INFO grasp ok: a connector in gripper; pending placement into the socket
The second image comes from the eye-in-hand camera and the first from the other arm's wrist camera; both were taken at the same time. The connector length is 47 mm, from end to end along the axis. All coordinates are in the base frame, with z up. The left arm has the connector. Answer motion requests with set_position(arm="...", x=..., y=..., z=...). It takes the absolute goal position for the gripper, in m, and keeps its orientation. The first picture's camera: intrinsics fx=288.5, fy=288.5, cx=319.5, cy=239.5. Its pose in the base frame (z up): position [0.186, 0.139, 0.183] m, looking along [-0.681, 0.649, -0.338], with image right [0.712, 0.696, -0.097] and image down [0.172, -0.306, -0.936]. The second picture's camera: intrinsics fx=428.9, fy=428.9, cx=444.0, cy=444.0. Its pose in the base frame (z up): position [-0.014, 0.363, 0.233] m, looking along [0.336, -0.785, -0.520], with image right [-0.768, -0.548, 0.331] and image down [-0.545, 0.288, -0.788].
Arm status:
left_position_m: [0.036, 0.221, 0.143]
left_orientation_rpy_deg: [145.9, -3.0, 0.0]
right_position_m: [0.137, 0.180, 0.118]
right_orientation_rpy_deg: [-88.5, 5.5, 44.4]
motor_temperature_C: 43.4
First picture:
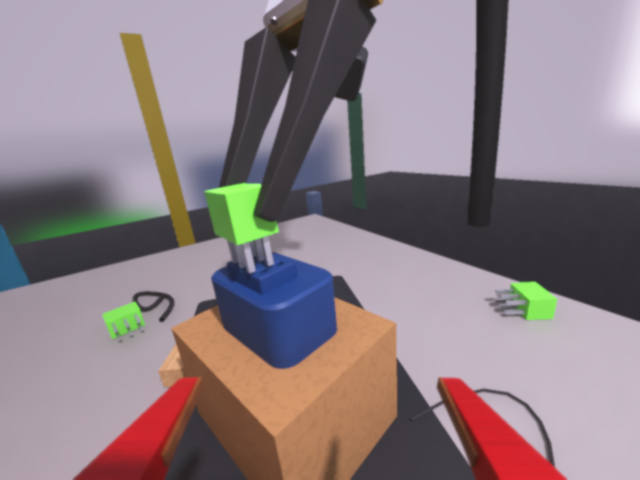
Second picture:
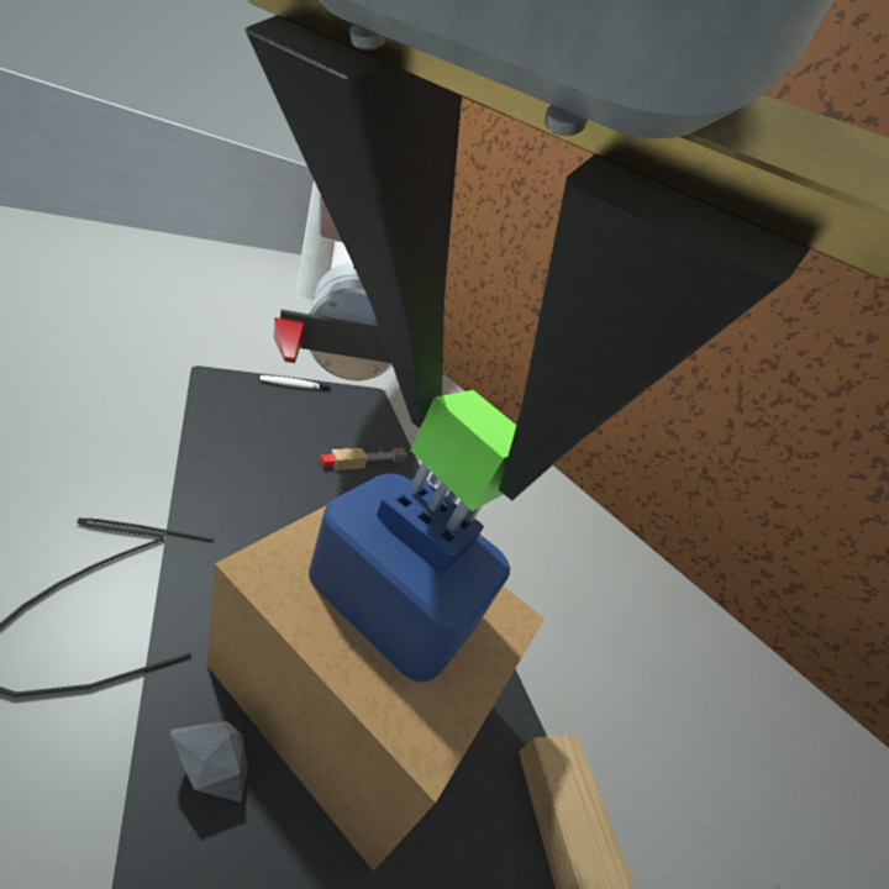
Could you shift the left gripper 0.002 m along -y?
set_position(arm="left", x=0.036, y=0.219, z=0.143)
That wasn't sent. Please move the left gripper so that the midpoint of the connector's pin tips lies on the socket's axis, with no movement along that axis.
set_position(arm="left", x=0.036, y=0.227, z=0.143)
